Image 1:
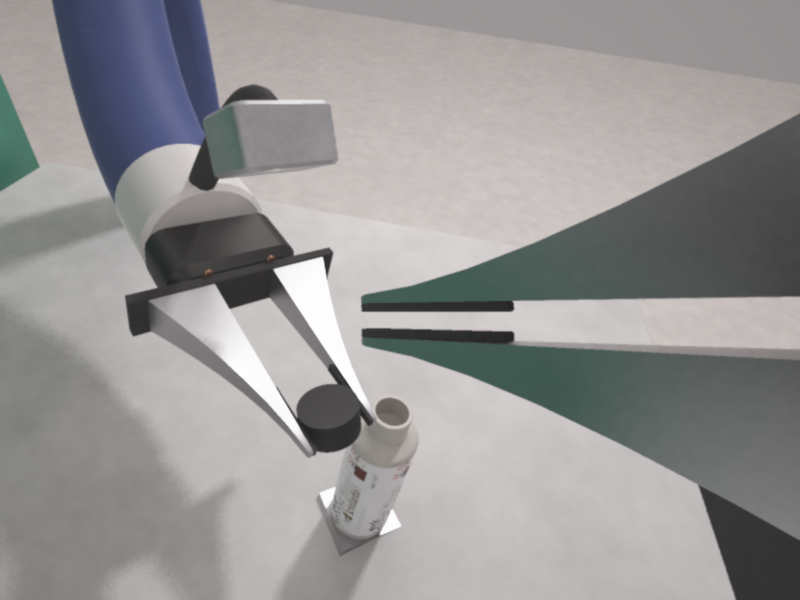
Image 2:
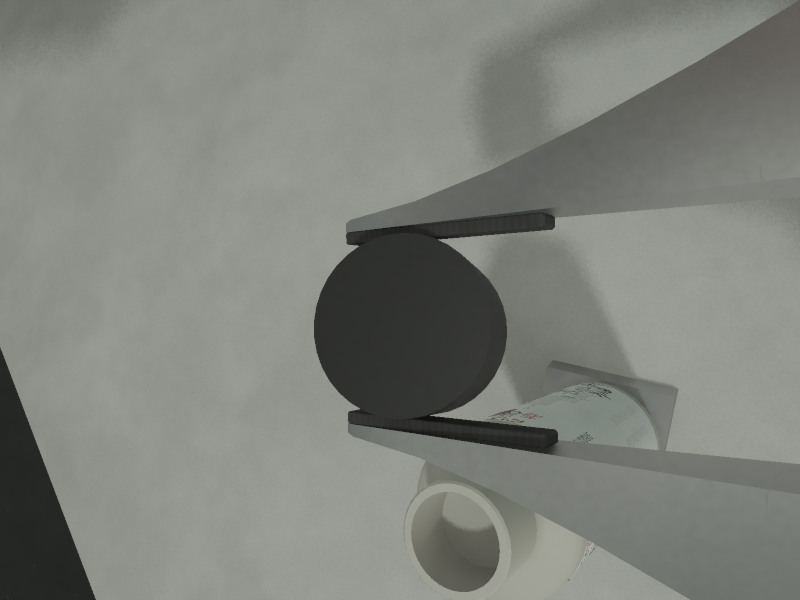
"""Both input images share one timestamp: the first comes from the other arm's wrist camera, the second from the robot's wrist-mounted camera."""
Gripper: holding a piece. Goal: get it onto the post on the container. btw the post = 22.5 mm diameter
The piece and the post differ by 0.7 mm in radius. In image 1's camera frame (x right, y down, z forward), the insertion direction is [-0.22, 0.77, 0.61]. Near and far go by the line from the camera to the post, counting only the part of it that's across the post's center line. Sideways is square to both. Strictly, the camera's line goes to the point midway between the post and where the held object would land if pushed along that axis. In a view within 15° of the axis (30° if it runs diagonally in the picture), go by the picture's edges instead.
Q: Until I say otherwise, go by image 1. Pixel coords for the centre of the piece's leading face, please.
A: (331, 428)

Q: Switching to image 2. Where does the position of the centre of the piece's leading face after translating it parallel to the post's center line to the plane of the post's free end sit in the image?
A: (455, 329)

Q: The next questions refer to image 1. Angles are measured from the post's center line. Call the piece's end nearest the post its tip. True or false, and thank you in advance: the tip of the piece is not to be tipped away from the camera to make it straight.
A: False

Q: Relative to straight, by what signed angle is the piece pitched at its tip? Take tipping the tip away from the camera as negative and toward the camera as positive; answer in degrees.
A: +4°

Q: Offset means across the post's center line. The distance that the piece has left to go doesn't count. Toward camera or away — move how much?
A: 29.3 mm away from the camera.

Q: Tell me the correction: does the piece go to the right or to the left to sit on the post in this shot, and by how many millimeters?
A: To the right, 26.7 millimeters

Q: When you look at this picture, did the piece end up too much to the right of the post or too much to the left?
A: left

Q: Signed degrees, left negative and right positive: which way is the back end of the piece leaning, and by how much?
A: -14°

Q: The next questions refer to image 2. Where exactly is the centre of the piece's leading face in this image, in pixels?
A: (425, 332)

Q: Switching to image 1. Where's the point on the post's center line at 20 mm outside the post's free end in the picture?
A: (400, 386)

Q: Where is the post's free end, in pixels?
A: (392, 411)

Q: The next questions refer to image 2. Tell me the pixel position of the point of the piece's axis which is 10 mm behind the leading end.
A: (408, 327)

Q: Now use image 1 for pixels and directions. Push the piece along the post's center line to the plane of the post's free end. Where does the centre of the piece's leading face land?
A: (328, 443)

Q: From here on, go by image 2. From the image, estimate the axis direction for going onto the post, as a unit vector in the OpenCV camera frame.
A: [0.52, 0.00, 0.86]

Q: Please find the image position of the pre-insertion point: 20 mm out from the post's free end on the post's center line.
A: (398, 580)

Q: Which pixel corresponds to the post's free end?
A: (453, 541)
